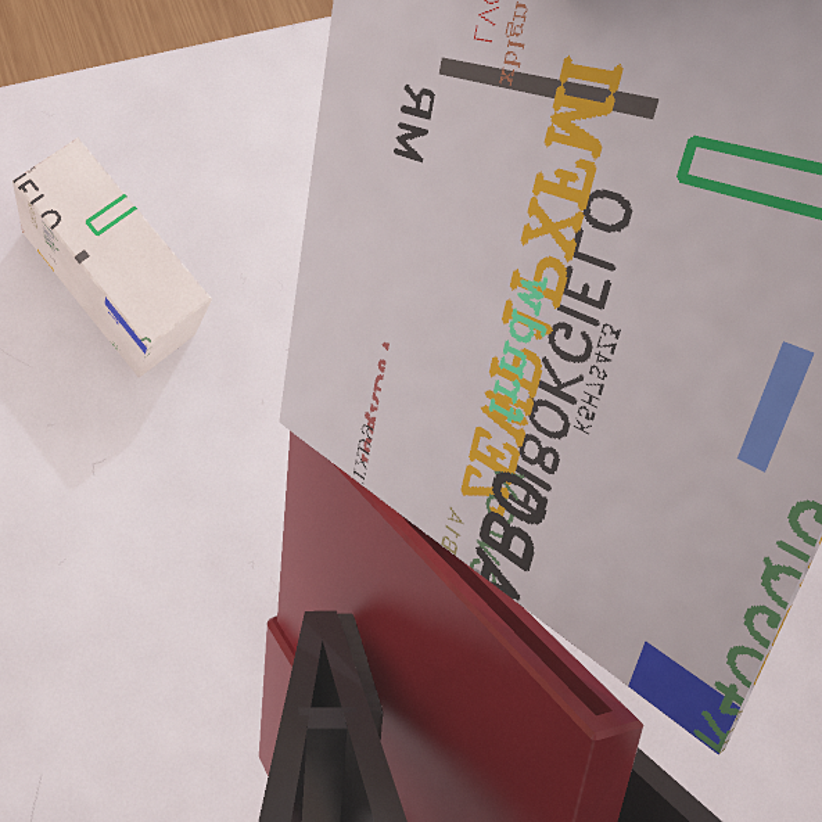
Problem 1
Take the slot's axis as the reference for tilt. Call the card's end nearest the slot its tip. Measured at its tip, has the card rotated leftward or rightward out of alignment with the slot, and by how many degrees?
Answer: Leftward, 3.8°
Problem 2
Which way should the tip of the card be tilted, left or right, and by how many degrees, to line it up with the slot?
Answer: Right, 3.8 degrees
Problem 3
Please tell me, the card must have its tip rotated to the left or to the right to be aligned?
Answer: To the right.
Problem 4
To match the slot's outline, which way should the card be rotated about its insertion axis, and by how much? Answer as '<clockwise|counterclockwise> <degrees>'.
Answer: clockwise 14.6
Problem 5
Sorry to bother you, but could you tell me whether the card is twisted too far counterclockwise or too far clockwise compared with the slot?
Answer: Counterclockwise
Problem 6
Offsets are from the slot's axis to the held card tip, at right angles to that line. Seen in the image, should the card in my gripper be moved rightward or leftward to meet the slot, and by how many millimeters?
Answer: Leftward, 3.0 mm
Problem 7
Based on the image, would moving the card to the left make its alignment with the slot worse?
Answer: No
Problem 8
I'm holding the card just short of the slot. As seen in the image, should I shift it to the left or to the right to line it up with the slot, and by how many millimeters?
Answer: To the left, 3.0 mm
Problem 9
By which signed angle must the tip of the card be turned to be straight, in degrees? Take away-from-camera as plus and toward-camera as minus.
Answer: -2.3°
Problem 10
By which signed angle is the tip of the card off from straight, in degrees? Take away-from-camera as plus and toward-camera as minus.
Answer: +2.3°
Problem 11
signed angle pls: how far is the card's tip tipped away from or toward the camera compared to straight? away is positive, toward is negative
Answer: +2.3°
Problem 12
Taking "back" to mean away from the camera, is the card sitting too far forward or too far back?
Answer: too far forward
